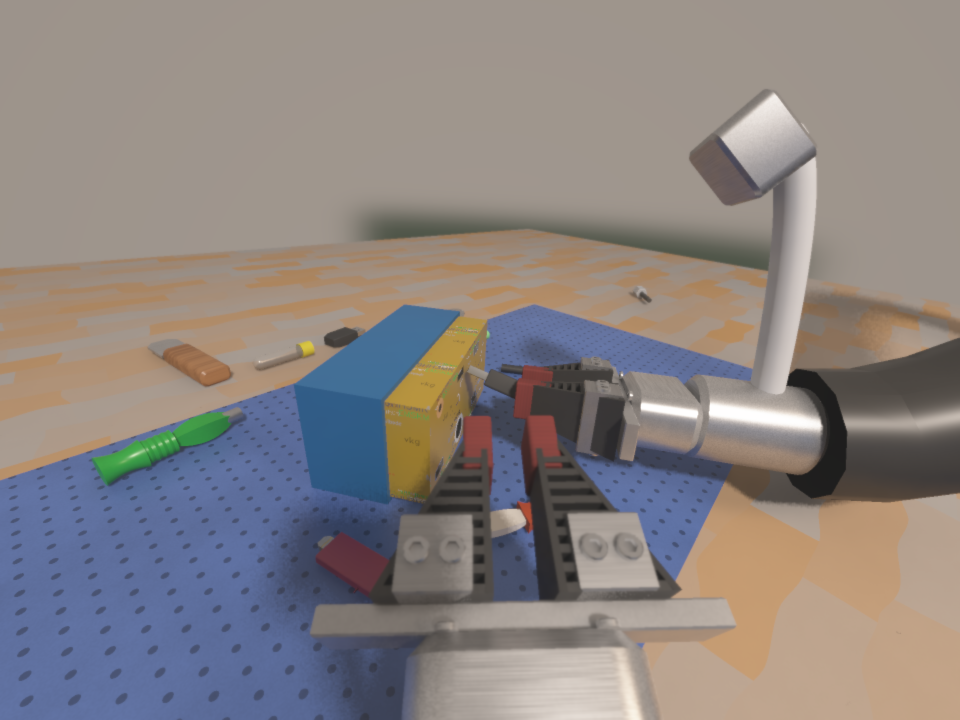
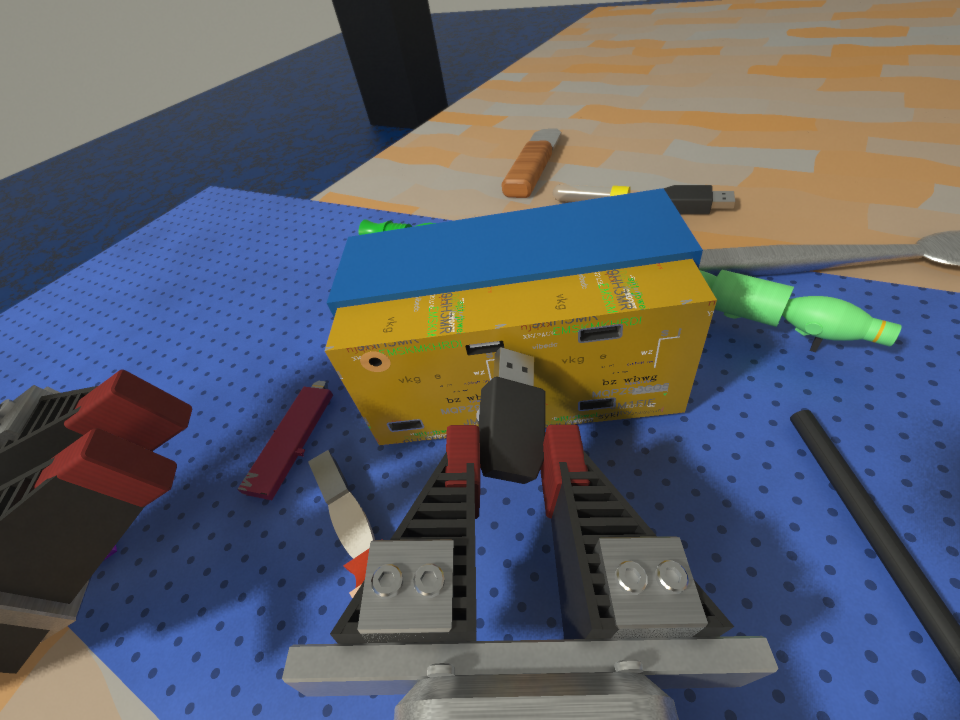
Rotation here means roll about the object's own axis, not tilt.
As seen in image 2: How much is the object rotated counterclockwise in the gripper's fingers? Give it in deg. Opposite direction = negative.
-22.1
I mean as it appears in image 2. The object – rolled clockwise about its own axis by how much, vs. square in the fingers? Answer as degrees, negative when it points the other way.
22.1
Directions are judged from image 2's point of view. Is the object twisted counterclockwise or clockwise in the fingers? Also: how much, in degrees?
22.1° clockwise
